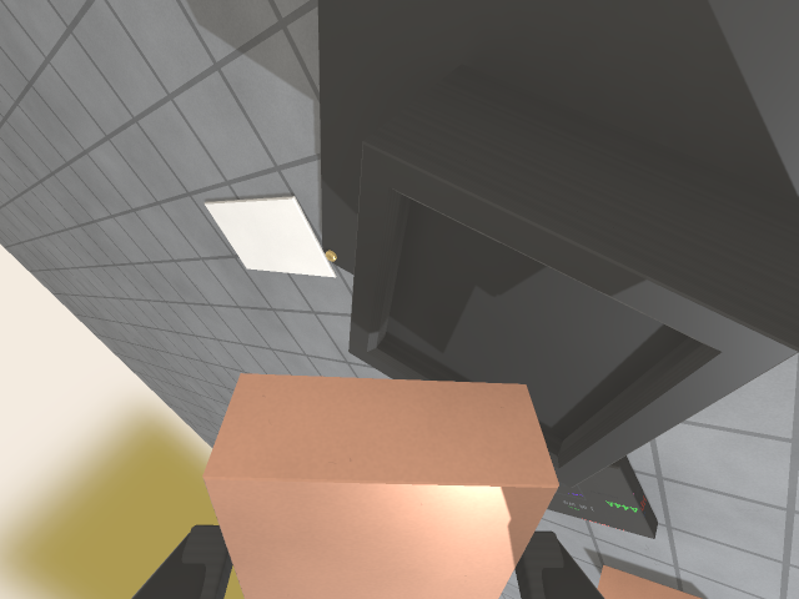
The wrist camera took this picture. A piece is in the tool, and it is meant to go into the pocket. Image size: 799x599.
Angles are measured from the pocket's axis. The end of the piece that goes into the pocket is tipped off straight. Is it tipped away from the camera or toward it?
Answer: away
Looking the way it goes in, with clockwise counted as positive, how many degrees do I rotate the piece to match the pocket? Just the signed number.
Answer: +7
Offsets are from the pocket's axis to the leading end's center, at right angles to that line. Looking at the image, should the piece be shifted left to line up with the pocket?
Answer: No
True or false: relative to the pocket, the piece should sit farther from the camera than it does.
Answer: False
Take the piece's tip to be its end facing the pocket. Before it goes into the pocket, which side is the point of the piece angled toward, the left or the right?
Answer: It's angled toward the left.
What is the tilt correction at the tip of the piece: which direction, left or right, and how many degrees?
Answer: Right, 28°
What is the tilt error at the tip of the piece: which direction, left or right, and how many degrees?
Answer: Left, 28°
